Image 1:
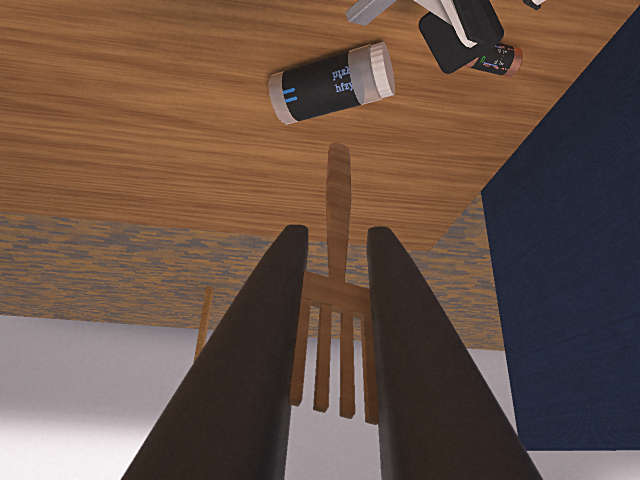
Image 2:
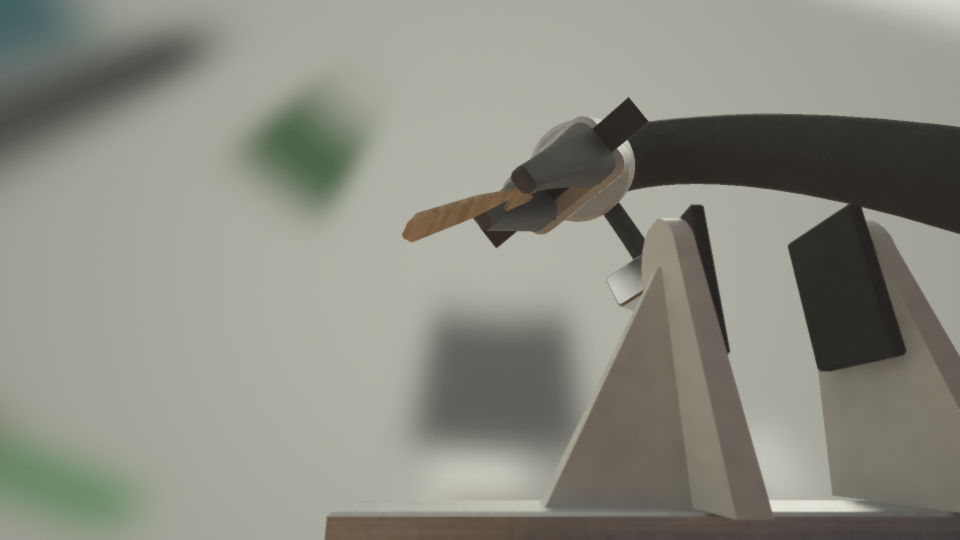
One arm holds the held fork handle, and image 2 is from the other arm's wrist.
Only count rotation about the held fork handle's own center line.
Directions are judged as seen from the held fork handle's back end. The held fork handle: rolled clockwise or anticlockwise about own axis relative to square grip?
Clockwise

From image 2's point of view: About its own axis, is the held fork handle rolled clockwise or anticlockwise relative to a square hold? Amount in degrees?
Anticlockwise, 18.5 degrees

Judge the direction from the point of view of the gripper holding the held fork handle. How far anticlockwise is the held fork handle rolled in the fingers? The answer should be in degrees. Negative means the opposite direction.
-18.5

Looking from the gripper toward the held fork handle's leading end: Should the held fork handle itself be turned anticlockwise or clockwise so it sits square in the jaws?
Anticlockwise

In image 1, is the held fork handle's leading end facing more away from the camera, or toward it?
Away
